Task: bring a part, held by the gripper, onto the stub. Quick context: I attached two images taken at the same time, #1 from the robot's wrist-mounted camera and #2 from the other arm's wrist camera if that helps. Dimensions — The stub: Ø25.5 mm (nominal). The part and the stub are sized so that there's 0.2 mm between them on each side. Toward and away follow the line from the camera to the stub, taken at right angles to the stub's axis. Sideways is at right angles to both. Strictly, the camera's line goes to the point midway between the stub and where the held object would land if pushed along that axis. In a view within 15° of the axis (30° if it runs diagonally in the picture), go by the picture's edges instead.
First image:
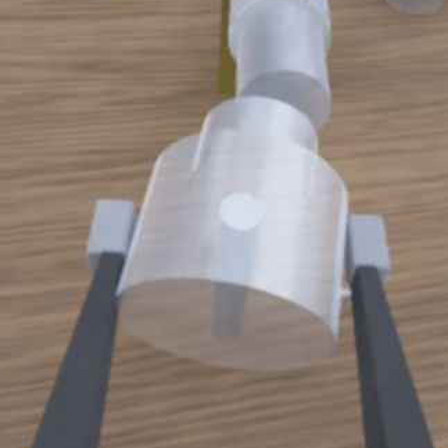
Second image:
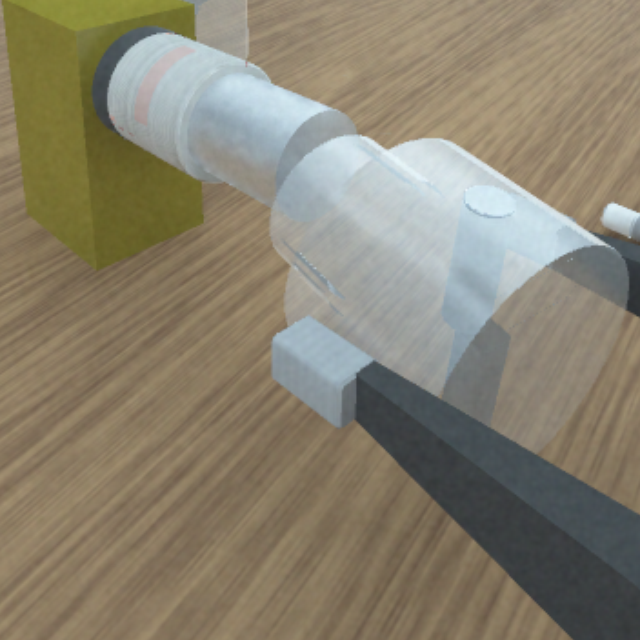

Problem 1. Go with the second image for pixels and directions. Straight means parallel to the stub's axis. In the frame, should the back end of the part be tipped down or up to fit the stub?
up
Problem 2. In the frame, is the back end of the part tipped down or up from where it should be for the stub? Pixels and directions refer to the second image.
down
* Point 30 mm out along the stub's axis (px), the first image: (287,192)
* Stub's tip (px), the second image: (319,166)
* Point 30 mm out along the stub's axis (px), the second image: (427,218)
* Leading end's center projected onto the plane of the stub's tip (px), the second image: (298,183)
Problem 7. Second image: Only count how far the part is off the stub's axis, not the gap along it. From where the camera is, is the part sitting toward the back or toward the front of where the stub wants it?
front
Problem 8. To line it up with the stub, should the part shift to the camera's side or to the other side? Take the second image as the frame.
the other side
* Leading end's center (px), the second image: (330,199)
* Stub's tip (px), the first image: (283,109)
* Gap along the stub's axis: 1.0 cm
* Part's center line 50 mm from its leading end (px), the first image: (226,313)
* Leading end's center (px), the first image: (260,137)
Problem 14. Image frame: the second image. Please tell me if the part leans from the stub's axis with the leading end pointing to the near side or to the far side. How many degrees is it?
Far side, 2 deg
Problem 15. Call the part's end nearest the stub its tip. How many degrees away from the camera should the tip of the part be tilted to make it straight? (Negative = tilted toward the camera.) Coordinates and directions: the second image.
-2°
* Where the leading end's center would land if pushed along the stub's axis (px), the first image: (259,113)
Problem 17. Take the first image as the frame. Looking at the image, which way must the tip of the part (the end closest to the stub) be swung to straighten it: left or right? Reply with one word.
left
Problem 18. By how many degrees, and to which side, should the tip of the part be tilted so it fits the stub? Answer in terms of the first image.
9° to the left
